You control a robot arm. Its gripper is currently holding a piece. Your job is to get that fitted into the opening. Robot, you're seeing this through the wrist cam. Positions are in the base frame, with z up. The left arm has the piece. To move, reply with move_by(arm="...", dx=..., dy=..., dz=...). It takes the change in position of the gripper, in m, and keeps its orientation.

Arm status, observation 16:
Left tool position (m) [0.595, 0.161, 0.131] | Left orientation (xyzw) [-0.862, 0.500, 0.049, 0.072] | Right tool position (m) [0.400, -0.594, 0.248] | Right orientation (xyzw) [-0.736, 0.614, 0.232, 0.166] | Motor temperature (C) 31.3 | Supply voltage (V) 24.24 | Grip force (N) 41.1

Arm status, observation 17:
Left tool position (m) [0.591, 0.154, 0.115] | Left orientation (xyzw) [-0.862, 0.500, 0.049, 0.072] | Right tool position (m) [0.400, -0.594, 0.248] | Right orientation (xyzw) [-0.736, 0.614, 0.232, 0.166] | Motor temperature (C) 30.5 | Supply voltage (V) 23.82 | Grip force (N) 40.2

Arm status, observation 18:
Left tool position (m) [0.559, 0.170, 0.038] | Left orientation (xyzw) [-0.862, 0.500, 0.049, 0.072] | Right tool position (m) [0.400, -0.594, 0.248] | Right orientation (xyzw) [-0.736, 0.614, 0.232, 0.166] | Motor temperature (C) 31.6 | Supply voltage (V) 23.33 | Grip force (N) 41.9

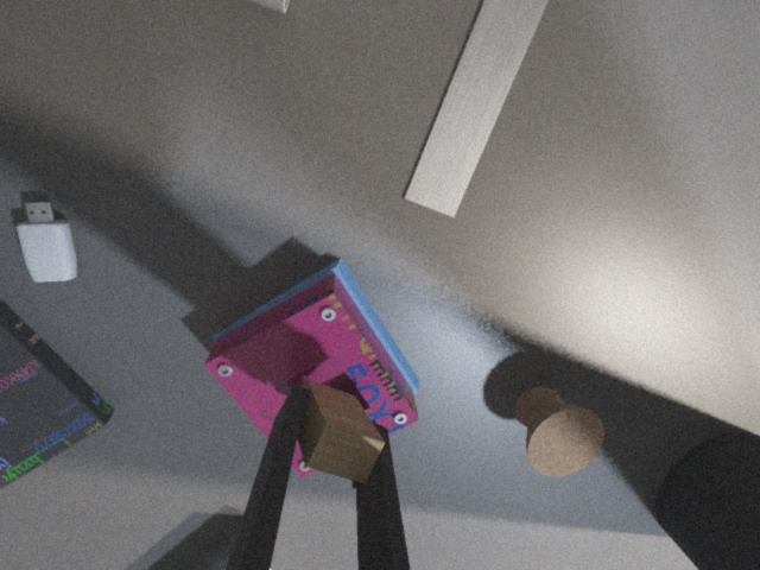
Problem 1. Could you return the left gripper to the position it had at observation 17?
move_by(arm="left", dx=0.032, dy=-0.016, dz=0.077)
